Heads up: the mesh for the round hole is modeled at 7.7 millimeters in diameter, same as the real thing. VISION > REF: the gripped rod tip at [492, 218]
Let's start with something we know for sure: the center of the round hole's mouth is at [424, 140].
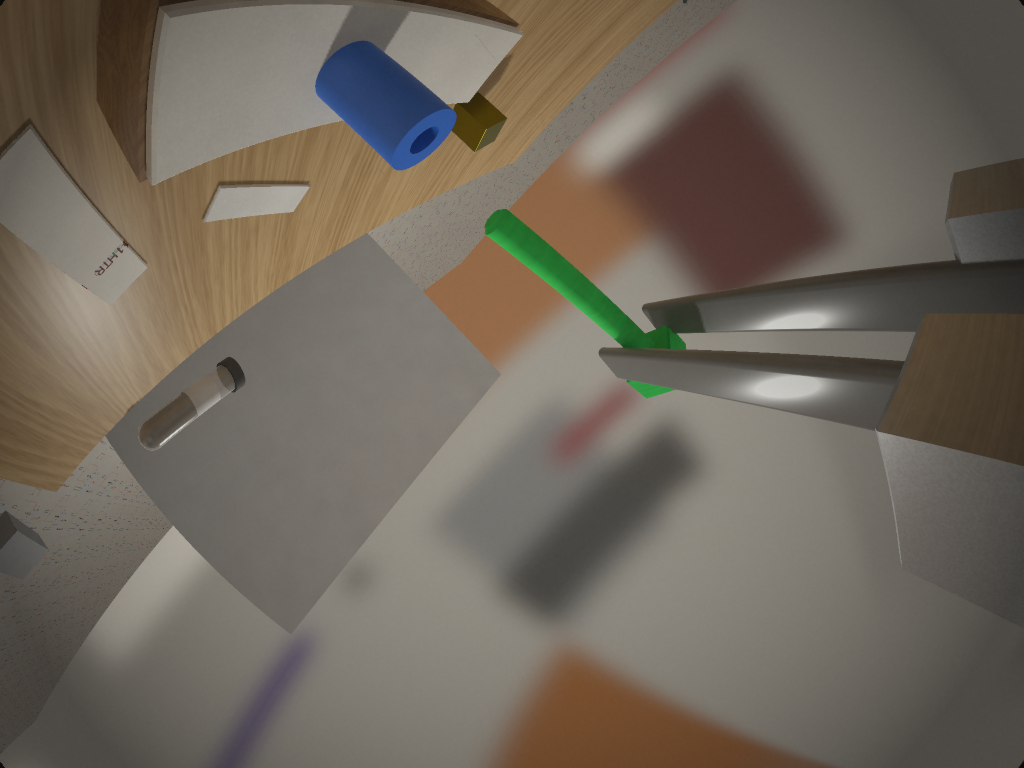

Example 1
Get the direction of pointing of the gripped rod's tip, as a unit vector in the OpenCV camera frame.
[-0.73, -0.43, -0.53]
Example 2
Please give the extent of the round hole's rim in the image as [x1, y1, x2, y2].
[409, 126, 438, 153]
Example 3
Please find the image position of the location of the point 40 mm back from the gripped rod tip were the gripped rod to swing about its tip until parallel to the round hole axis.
[627, 371]
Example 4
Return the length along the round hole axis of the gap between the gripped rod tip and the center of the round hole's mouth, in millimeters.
23 mm
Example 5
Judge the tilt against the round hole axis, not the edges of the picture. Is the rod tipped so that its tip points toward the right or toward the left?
Its tip points toward the left.
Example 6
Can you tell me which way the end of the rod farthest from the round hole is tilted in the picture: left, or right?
Right
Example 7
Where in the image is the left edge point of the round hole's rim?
[411, 153]
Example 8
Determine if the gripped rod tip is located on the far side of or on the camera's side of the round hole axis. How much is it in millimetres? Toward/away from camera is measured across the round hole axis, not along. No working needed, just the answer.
Camera's side, 3 mm
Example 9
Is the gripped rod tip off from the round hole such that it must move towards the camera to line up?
No
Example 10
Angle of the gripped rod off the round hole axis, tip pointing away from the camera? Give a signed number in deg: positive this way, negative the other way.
-25
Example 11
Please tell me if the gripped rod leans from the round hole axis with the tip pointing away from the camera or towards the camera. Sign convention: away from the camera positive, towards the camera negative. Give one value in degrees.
-25
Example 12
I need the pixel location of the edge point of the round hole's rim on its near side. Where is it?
[419, 135]
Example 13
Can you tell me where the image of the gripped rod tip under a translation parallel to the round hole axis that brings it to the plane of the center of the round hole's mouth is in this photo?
[414, 141]
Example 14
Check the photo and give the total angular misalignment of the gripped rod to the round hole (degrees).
26 degrees
